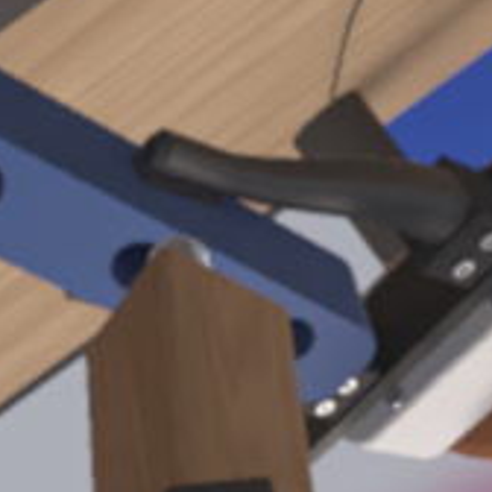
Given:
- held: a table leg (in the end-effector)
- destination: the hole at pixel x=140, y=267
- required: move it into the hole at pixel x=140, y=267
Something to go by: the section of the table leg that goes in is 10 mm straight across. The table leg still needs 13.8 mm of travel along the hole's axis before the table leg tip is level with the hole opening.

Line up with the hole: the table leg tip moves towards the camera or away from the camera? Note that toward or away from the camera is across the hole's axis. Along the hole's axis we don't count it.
away

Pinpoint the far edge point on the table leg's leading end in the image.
[179, 284]

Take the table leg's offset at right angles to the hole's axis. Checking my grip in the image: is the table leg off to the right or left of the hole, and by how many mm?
Right, 6 mm

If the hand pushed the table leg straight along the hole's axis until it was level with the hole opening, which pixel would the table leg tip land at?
[171, 213]

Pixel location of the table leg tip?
[177, 260]

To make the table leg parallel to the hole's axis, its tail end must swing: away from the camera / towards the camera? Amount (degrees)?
away, 1 degree

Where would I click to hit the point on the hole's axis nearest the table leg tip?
[144, 314]

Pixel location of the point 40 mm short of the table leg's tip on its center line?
[193, 425]

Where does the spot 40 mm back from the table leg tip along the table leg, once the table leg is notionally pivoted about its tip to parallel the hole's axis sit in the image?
[198, 427]
